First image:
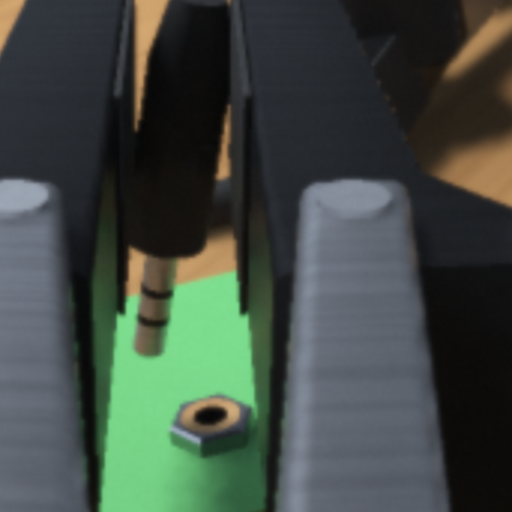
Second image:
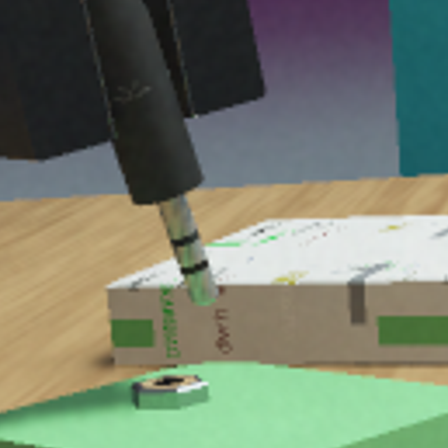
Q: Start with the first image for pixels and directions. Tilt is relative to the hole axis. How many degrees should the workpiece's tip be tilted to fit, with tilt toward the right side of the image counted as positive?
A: 15°

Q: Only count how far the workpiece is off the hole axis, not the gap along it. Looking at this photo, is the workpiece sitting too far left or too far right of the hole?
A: It's sitting too far left.

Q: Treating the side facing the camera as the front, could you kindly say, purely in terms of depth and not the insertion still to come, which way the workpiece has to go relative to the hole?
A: Toward the front
